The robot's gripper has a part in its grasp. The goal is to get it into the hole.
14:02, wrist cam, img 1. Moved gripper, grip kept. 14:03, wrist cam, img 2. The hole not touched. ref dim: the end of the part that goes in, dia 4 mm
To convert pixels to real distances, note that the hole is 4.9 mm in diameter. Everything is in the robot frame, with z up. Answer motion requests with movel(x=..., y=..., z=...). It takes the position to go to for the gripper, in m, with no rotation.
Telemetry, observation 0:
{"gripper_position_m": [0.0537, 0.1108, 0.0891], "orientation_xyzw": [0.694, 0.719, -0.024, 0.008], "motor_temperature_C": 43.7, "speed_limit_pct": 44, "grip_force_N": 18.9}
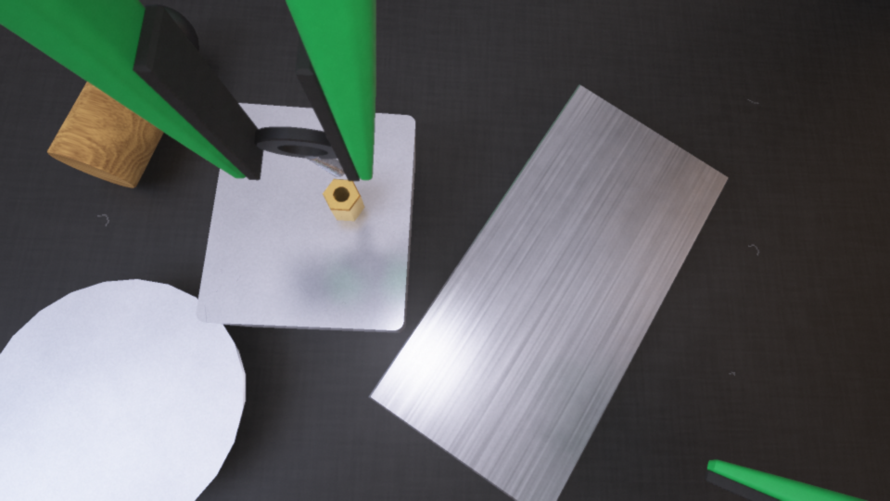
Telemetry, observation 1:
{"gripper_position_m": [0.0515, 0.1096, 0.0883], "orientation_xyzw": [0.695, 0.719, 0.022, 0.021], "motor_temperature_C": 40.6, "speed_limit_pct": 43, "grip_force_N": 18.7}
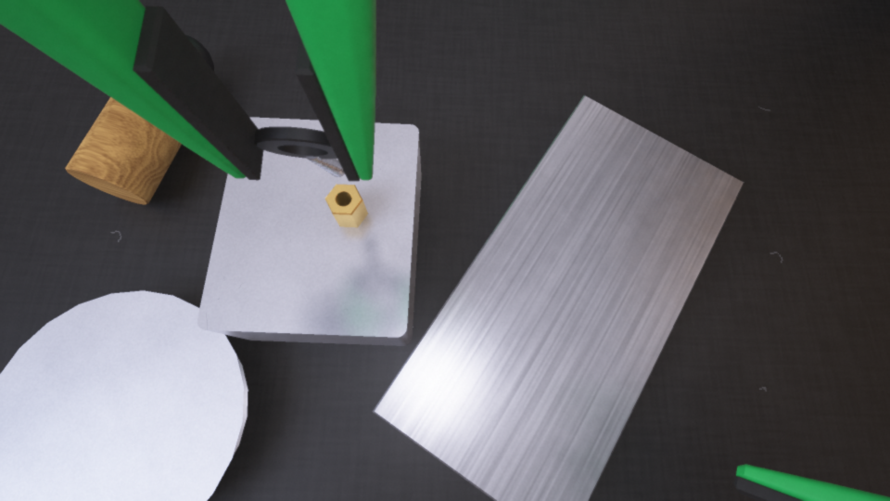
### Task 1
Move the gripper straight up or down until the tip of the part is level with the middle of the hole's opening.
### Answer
movel(x=0.0515, y=0.1096, z=0.0712)
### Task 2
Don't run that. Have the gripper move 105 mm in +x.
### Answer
movel(x=0.1565, y=0.1096, z=0.0883)
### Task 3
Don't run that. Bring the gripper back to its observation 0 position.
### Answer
movel(x=0.0537, y=0.1108, z=0.0891)
